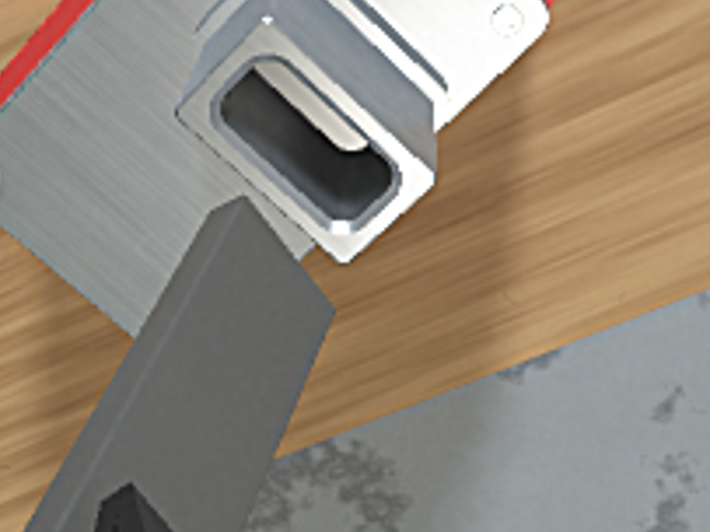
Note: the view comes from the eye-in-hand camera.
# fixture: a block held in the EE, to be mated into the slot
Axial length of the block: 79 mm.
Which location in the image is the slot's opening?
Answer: (306, 146)
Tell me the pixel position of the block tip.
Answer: (274, 260)
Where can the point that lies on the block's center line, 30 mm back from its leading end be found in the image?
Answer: (190, 427)
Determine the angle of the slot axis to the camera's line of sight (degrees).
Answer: 21 degrees
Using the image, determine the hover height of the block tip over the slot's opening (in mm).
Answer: 18.2 mm
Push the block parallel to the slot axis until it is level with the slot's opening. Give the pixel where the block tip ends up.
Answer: (286, 201)
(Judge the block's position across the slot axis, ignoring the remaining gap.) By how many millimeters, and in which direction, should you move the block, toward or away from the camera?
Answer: 8.0 mm toward the camera
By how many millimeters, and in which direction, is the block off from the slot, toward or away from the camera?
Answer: 8.0 mm away from the camera
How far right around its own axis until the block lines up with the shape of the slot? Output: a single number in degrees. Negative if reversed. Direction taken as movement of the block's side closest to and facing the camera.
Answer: -12
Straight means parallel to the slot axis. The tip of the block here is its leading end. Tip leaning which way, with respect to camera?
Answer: Toward the camera.
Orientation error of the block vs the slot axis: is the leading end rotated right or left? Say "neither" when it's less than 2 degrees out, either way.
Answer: right
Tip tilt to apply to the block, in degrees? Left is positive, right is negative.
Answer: +10°
